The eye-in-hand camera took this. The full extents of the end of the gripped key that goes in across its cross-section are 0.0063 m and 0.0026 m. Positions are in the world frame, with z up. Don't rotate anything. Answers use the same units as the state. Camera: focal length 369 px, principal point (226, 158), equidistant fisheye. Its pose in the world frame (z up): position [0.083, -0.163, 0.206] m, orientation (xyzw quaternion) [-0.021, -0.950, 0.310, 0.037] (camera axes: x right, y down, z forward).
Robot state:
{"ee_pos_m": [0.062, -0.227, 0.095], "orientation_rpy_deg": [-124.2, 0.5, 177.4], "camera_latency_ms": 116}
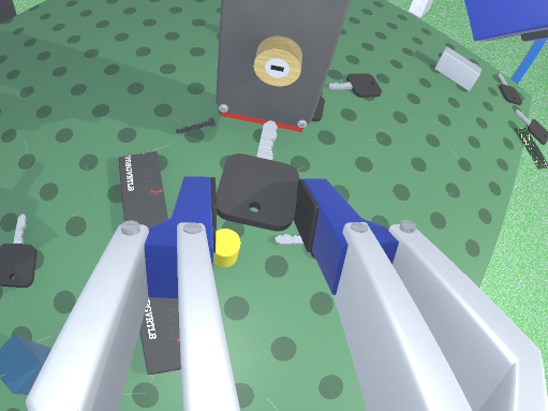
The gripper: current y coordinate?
-0.227 m
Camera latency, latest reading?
116 ms
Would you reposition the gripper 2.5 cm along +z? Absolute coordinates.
[0.062, -0.227, 0.120]
